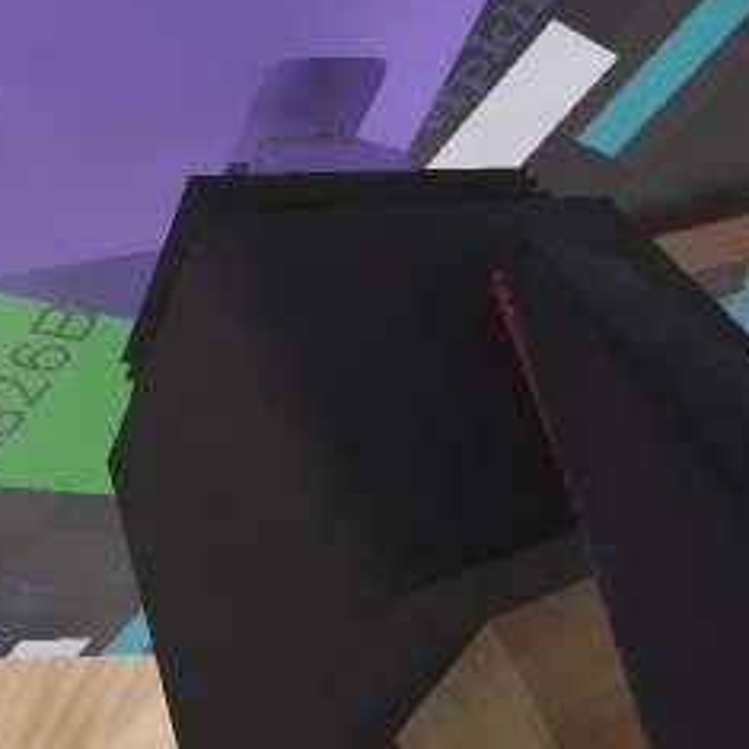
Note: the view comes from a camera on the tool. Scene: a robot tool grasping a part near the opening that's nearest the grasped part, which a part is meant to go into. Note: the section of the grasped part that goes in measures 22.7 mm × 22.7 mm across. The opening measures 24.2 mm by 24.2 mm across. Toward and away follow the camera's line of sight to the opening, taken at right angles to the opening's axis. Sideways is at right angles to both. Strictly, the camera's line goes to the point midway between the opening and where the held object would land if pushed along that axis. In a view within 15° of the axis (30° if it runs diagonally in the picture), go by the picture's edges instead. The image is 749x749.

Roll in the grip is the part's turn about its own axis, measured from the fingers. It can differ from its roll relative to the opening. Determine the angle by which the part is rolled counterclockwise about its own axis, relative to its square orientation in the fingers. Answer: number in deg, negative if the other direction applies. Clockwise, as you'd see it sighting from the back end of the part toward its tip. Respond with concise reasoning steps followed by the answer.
Across its tip, its midline runs from (241, 183) to (340, 180)
Square in the fingers, that would run from (241, 183) to (340, 180)
So it's rolled about 0°
=> 0
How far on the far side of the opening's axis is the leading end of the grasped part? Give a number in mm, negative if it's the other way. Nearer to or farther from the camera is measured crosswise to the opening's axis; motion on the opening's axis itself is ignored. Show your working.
Tip at (292, 182), opening at (307, 121)
Gap along the axis ≈ 11.3 mm
Pushed straight in, it lands at (254, 128)
Its miss has a component of 27.3 px closer to the camera
Scale that way ≈ 3.98 px/mm
Offset = 27.3 / 3.98 = 6.9 mm
=> -6.9
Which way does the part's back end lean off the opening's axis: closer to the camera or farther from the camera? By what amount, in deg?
Closer, 5°
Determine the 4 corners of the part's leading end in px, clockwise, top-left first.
(261, 135), (361, 136), (320, 222), (223, 228)
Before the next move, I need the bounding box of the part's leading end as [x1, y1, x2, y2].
[223, 135, 361, 228]
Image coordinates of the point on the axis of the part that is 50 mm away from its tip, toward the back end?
(528, 570)
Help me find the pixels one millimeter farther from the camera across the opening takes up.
3.8
